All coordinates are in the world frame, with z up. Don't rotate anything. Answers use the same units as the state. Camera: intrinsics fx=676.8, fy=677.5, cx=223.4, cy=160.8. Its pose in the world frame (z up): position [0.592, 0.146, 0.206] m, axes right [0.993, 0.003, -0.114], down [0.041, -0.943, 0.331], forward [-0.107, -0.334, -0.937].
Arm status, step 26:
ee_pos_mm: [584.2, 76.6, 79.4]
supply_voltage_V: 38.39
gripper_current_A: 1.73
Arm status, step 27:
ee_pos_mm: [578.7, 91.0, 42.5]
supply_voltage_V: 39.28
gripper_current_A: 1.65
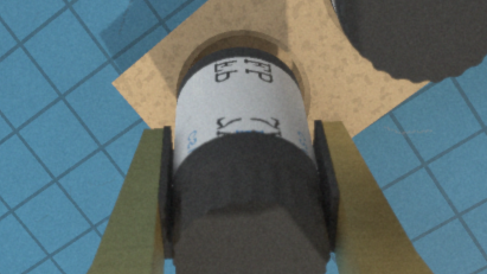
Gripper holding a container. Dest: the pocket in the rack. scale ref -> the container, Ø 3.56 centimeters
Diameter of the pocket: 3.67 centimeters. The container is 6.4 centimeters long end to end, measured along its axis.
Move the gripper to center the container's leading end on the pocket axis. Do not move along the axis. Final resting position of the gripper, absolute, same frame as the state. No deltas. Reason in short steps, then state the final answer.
Now at [578.7, 91.0, 42.5]
Move by [0.7, -1.1, 0.0]
x: 578.7 + 0.7 = 579.4
y: 91.0 - 1.1 = 89.9
z: 42.5 + 0.0 = 42.5
Answer: [579.4, 89.9, 42.5]
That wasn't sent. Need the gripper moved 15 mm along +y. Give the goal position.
[578.7, 106.0, 42.5]
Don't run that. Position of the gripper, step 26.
[584.2, 76.6, 79.4]
